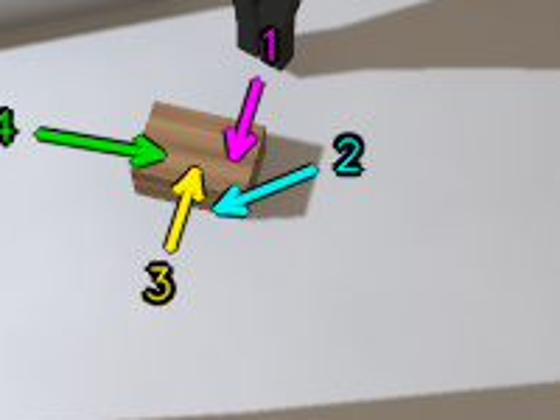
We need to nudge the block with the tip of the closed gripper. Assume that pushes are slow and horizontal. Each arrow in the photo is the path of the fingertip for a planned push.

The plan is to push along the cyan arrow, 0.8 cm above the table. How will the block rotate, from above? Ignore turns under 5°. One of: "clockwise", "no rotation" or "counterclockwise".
clockwise
